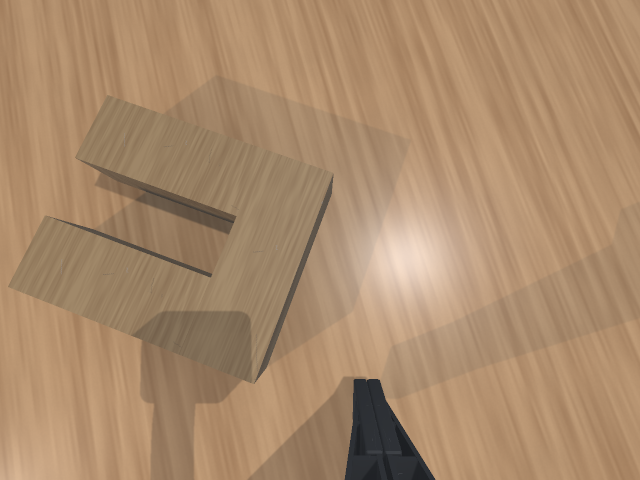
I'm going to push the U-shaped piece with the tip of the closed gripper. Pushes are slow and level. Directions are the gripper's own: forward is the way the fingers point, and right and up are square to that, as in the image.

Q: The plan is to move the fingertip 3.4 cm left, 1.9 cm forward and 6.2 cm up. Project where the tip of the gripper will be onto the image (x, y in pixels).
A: (286, 238)

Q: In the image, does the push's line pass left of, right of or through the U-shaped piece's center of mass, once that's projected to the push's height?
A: Right of it

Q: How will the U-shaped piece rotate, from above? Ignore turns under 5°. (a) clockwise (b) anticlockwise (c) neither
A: b

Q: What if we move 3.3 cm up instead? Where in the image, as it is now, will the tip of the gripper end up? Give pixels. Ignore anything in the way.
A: (368, 321)

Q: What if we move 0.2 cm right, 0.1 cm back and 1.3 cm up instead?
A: (371, 369)
